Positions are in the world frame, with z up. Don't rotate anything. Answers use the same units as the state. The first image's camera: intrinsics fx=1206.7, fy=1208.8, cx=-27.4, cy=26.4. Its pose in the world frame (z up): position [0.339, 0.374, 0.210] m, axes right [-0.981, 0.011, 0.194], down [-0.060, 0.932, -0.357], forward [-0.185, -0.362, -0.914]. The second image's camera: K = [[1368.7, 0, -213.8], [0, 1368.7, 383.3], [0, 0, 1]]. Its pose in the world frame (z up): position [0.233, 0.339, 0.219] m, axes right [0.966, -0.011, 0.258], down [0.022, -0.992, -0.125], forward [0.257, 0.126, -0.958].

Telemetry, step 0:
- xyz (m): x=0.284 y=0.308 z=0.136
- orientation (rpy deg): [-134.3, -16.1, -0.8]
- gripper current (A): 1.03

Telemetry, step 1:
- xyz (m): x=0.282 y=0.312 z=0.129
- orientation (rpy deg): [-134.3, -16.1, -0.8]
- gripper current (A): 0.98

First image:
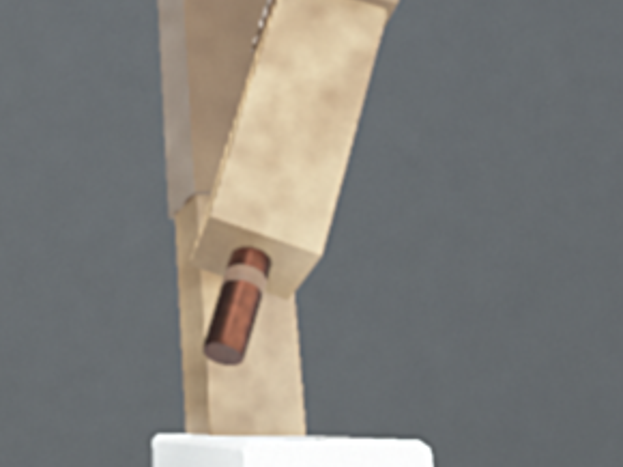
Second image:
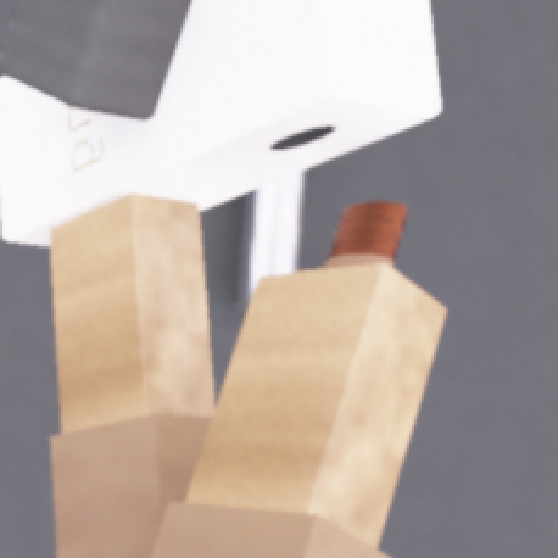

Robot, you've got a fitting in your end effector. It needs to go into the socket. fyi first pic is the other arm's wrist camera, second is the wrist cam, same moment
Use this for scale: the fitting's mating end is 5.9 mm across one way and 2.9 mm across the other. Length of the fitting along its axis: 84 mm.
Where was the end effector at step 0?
x=0.284 y=0.308 z=0.136
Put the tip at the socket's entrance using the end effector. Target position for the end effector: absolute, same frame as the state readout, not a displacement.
x=0.276 y=0.318 z=0.129
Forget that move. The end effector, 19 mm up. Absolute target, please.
x=0.282 y=0.312 z=0.148
